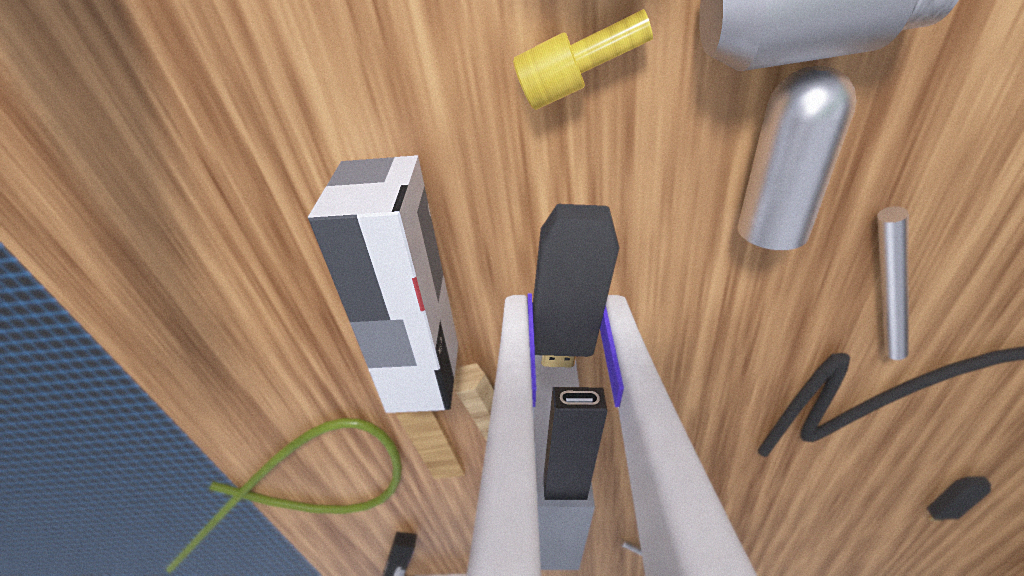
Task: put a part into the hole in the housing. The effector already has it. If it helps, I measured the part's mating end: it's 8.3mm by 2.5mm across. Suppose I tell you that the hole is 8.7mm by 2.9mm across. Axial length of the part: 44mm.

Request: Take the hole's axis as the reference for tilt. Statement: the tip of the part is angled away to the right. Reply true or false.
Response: false

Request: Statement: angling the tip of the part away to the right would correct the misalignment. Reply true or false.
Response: true

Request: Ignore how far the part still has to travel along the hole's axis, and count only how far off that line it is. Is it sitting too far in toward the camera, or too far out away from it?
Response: Too far out away from it

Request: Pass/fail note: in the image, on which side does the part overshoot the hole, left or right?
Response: Left

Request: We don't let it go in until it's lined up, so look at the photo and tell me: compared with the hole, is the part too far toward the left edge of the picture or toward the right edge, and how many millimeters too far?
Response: Toward the left edge, 6.5 mm
